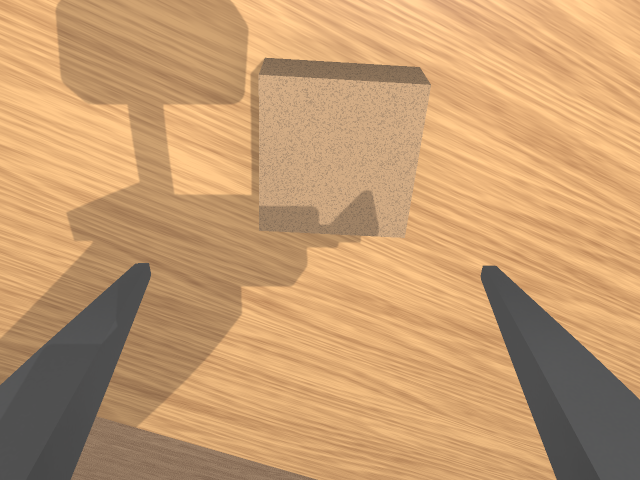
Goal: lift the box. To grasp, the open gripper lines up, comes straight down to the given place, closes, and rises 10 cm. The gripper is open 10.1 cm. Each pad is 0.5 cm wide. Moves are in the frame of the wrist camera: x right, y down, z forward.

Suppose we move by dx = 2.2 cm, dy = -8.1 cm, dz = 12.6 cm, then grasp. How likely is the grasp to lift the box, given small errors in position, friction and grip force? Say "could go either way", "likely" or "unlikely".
could go either way

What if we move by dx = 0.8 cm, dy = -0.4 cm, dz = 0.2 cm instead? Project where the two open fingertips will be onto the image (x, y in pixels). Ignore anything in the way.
(178, 253) and (504, 255)

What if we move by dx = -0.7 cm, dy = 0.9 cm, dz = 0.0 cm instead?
(128, 297) and (459, 299)

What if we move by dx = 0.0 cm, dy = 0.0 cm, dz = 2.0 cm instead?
(169, 265) and (463, 267)

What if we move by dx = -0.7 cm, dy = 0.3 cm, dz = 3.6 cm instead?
(161, 270) and (432, 271)

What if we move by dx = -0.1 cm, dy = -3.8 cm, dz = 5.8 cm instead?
(192, 169) and (435, 171)

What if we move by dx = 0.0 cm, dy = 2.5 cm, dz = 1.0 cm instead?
(160, 343) and (471, 345)

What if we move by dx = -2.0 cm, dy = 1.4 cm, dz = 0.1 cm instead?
(85, 315) and (415, 317)
